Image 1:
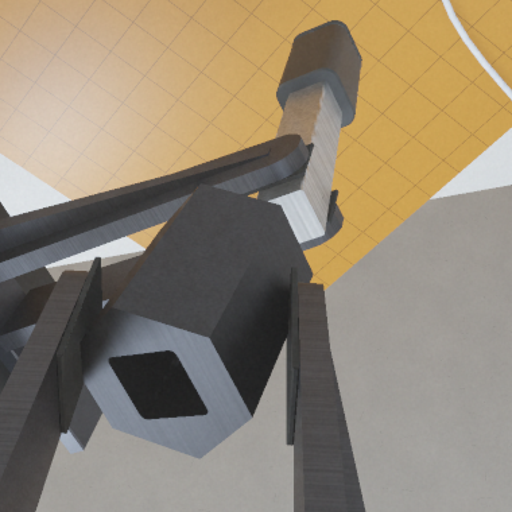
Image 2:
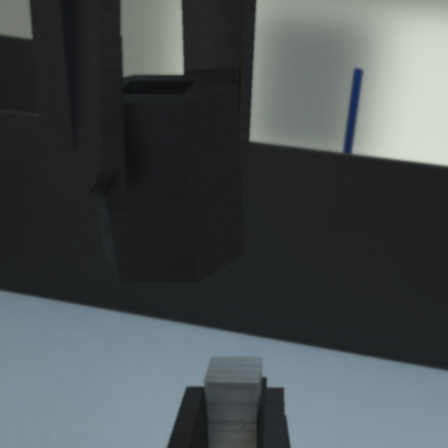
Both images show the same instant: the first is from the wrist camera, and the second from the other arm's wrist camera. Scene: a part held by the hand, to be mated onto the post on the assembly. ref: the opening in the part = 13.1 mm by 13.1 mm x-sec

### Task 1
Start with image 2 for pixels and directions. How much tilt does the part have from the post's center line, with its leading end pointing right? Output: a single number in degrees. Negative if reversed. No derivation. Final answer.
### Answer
3
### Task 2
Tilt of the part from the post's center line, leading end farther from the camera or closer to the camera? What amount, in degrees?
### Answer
10 deg farther
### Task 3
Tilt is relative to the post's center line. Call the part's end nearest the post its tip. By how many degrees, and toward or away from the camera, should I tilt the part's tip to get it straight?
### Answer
10 degrees, toward the camera.
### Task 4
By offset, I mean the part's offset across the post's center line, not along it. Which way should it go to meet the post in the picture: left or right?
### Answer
Right
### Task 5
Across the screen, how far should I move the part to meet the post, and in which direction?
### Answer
12.7 mm to the right
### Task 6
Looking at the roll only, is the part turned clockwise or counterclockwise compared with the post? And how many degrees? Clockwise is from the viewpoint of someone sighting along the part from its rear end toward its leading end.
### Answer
2 deg clockwise
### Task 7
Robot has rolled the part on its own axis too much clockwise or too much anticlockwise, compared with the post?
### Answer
clockwise
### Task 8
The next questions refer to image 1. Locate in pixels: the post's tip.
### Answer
[289, 220]
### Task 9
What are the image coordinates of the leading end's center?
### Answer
[235, 250]
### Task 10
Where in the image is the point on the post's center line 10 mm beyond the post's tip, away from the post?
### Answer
[283, 245]
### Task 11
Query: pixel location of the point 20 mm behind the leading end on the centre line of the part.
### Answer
[195, 320]
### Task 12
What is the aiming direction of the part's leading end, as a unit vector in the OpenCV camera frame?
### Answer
[0.31, -0.45, 0.84]
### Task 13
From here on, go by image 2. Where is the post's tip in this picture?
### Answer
[234, 369]
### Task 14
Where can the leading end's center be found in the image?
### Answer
[174, 253]
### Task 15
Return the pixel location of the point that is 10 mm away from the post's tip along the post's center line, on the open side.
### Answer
[233, 330]
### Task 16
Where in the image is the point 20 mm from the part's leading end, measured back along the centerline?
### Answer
[164, 165]
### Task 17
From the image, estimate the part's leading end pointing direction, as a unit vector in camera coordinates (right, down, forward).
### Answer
[0.01, 0.88, 0.48]
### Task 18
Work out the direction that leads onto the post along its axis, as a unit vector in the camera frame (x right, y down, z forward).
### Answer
[-0.01, 0.95, 0.31]
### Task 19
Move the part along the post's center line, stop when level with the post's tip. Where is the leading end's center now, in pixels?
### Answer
[180, 370]
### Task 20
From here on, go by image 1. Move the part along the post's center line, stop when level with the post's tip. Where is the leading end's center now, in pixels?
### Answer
[258, 177]
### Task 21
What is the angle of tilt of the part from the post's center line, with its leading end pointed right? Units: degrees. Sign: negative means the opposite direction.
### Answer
9
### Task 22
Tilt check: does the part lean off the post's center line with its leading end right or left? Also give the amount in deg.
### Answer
9 deg right
